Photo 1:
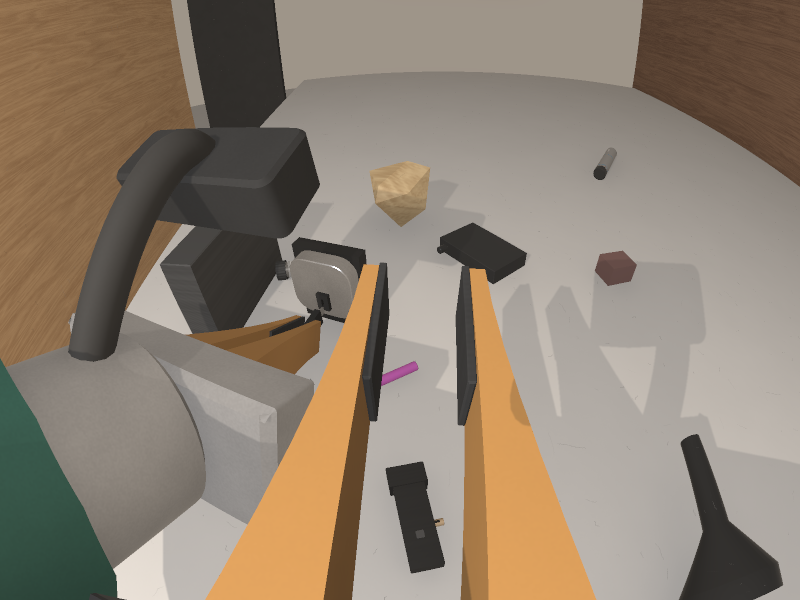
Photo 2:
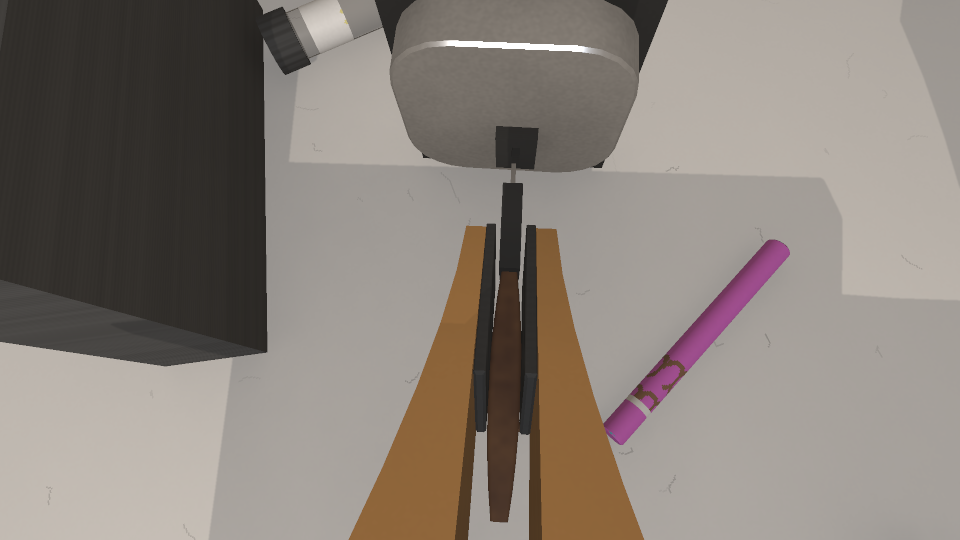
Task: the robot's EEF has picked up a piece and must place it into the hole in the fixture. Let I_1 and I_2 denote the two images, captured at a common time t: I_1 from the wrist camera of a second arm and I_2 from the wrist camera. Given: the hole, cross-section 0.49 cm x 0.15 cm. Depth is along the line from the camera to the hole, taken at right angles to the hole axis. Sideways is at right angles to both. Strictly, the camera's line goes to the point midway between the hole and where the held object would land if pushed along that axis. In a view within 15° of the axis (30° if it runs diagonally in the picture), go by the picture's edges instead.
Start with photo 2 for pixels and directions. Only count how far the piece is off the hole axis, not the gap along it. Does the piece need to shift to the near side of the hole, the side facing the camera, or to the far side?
near
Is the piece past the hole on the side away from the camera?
Yes
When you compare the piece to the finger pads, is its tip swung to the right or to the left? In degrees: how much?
0°
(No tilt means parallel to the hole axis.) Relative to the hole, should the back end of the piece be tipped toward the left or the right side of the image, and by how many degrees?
Toward the left side, 2 degrees
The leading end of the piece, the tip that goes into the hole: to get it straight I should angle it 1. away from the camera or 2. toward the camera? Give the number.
1
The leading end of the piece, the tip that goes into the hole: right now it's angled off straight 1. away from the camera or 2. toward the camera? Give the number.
2
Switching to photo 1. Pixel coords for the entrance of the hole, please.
(322, 302)
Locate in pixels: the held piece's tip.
(323, 309)
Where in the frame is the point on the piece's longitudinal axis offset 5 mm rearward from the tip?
(319, 315)
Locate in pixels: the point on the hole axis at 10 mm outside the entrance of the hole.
(313, 314)
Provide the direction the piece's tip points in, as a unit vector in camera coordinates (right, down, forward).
[0.34, -0.65, 0.68]
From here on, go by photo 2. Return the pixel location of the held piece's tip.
(513, 167)
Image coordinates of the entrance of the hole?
(515, 154)
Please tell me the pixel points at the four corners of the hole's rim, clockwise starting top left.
(511, 147), (520, 148), (519, 161), (511, 160)
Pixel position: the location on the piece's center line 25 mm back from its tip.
(508, 296)
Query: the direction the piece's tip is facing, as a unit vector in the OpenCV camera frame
[0.05, -0.97, 0.24]
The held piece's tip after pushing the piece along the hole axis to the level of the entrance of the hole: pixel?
(513, 166)
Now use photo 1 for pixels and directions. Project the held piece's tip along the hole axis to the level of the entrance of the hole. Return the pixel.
(323, 309)
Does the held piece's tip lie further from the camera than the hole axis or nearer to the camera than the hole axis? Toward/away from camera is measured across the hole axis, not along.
Further
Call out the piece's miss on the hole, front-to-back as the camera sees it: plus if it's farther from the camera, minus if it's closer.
+3.9 mm
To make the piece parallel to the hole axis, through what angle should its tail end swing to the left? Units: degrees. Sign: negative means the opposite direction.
3
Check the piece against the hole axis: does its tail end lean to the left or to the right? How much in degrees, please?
3° right
